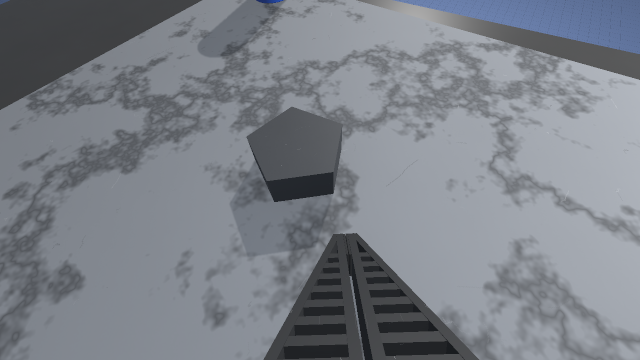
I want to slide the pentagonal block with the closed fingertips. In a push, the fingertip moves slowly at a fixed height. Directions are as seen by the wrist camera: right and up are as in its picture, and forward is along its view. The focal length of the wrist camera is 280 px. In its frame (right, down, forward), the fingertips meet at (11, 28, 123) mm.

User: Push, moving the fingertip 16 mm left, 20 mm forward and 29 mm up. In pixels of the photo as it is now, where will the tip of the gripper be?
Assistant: (310, 178)

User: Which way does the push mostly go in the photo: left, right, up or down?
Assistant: up

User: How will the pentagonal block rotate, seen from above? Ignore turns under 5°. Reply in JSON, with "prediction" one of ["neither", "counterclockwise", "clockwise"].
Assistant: {"prediction": "neither"}

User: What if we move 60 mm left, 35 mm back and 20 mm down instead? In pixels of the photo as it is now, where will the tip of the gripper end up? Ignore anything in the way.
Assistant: (165, 331)

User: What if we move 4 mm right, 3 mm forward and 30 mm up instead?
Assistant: (354, 175)

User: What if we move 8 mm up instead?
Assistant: (345, 225)

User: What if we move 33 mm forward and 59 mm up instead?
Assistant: (340, 125)
